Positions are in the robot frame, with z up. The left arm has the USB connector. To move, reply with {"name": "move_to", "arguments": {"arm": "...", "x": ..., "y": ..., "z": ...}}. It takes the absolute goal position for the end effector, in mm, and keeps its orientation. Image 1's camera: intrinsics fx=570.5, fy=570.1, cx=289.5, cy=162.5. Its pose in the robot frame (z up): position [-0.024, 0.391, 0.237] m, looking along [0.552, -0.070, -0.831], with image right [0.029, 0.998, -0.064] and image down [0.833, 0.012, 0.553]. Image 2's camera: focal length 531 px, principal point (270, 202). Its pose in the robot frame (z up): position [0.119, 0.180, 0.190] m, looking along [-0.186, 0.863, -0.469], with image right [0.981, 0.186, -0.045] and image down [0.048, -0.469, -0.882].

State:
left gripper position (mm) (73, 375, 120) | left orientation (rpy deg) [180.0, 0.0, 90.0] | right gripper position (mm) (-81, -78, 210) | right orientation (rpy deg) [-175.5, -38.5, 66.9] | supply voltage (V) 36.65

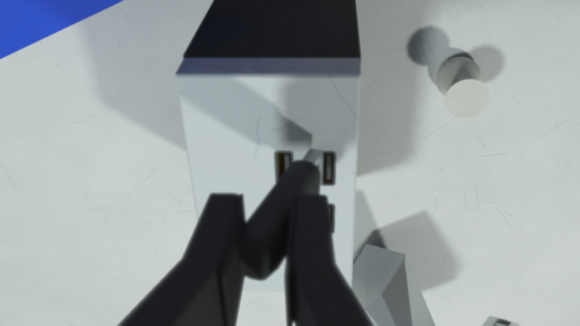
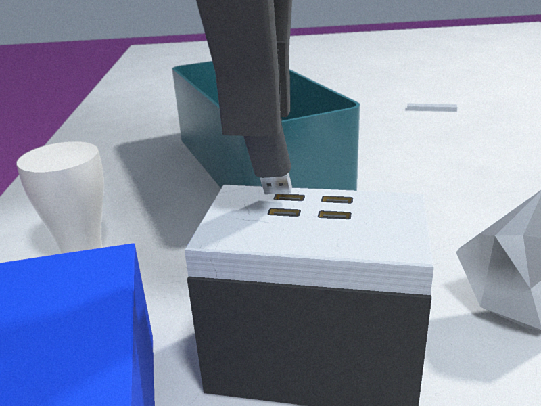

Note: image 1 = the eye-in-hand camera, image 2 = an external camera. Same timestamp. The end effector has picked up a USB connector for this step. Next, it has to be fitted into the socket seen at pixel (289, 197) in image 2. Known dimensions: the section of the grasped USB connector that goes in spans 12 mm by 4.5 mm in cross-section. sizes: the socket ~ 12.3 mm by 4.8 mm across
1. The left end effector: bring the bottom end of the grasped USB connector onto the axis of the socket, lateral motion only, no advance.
{"name": "move_to", "arguments": {"arm": "left", "x": 77, "y": 378, "z": 120}}

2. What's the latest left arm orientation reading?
[180.0, 0.0, 90.0]

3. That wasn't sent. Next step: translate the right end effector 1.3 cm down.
{"name": "move_to", "arguments": {"arm": "right", "x": -81, "y": -78, "z": 197}}
